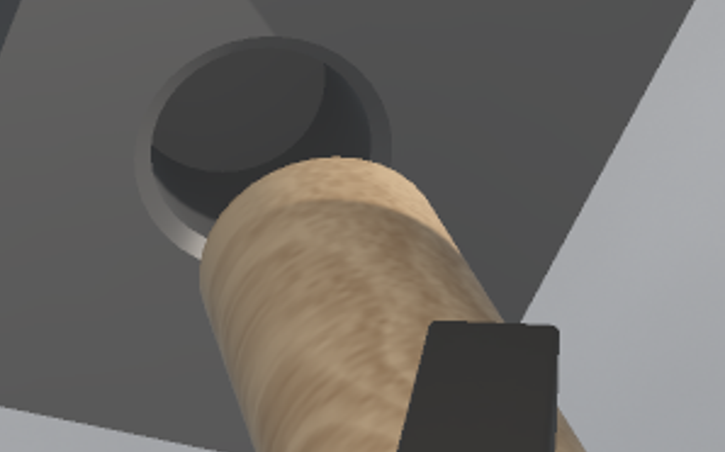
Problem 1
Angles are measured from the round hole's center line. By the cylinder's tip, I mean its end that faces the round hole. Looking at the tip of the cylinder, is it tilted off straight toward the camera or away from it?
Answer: Toward
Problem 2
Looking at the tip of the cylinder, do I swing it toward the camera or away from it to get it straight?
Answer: Away
